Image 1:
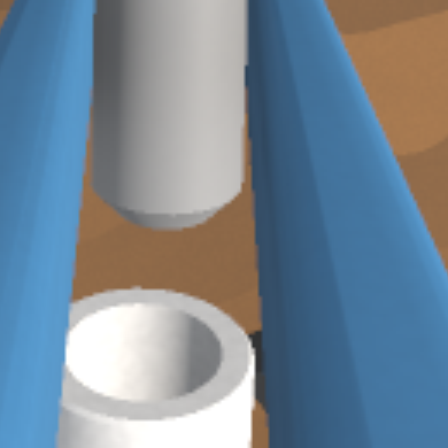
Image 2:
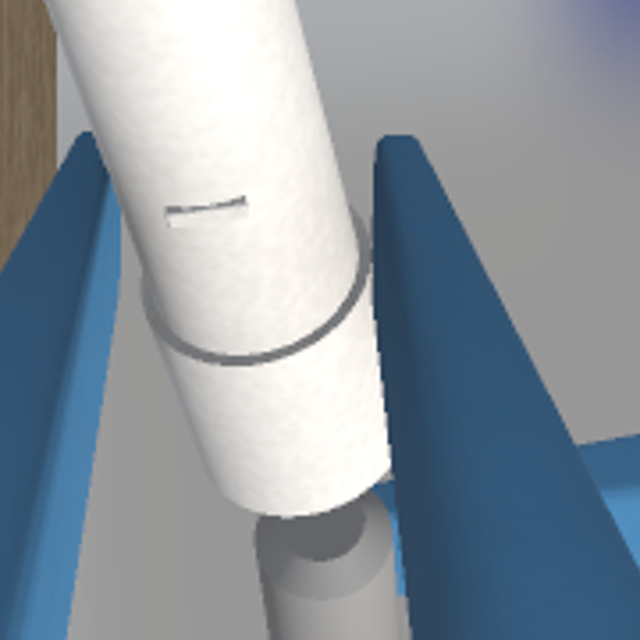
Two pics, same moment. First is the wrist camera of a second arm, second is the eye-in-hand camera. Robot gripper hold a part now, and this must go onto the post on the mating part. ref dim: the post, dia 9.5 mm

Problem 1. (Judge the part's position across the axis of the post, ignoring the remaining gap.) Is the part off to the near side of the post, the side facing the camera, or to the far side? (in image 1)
far

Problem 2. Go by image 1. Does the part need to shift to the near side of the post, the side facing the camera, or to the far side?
near

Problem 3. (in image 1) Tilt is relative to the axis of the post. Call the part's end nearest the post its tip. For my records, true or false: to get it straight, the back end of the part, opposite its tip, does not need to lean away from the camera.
True

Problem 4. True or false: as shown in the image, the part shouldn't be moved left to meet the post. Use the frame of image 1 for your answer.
True

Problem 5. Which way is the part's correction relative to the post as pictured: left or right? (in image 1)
Right

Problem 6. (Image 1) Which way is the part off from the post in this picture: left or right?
left
